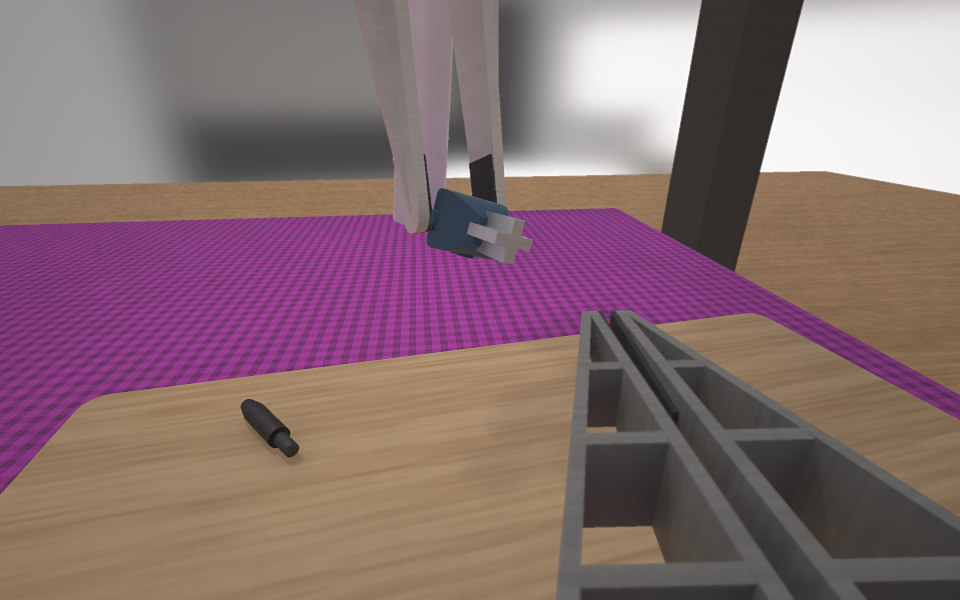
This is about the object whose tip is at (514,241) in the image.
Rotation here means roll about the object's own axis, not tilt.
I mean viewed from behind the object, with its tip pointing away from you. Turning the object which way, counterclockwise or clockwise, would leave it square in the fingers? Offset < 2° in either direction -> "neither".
Clockwise
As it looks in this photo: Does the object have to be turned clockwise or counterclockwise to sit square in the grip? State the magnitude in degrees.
Counterclockwise, 16°
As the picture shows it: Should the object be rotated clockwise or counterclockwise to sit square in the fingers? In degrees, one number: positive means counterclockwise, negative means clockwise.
+16
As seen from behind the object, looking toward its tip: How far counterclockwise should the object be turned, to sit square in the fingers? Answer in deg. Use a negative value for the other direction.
-16
